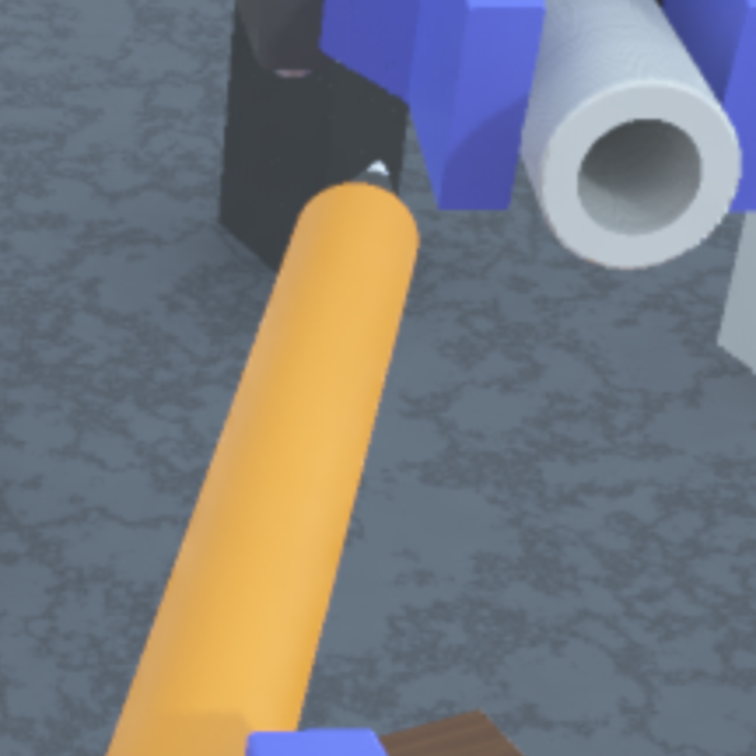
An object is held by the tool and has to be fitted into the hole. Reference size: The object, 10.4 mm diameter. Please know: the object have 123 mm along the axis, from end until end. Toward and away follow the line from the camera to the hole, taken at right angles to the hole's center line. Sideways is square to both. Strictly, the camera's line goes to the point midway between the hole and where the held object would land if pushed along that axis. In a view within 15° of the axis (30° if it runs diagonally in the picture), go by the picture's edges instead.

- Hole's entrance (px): (639, 177)
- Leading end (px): (378, 168)
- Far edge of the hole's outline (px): (656, 231)
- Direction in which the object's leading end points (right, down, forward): [0.27, -0.56, 0.79]
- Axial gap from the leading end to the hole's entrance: 2 mm
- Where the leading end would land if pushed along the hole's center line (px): (376, 160)
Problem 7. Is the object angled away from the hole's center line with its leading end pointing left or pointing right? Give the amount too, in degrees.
Right, 11°
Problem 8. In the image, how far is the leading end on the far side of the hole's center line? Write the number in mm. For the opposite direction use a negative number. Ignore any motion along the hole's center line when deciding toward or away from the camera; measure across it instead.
-11
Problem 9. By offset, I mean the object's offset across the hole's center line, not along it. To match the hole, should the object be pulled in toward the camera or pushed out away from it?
Pushed out
